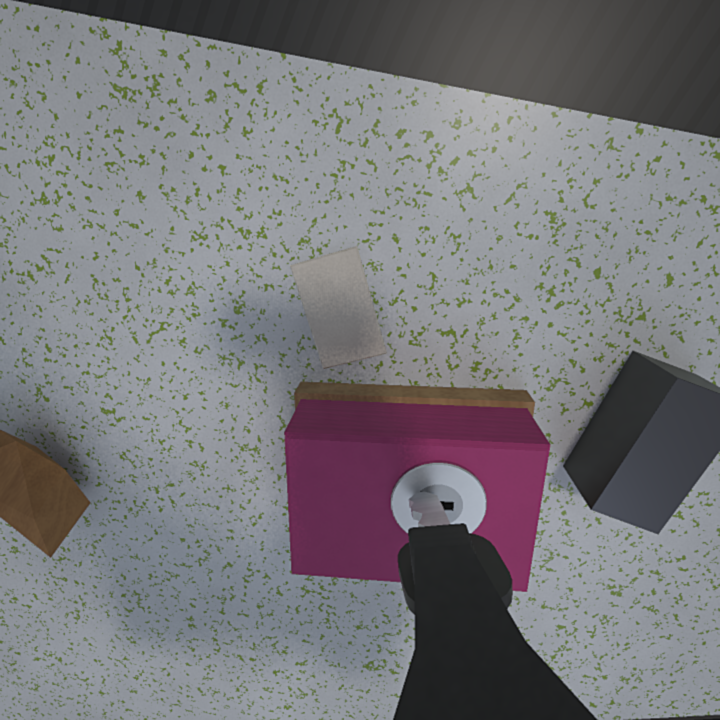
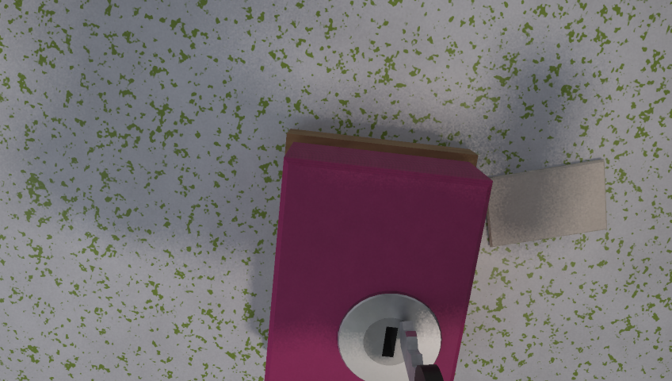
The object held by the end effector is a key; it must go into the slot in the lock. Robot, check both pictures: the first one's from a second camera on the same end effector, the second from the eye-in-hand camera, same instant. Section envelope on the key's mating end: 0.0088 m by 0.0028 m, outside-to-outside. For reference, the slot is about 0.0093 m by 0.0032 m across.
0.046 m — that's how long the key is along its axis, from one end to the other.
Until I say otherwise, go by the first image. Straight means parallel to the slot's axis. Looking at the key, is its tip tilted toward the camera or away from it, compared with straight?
away
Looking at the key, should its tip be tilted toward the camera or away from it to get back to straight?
toward
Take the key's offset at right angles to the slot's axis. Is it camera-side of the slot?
Yes.
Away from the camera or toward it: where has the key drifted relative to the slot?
Toward it
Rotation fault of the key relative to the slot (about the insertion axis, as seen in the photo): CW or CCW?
CCW
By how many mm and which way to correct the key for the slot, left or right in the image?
5.0 mm right
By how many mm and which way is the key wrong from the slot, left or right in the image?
5.0 mm left
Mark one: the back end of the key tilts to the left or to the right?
right
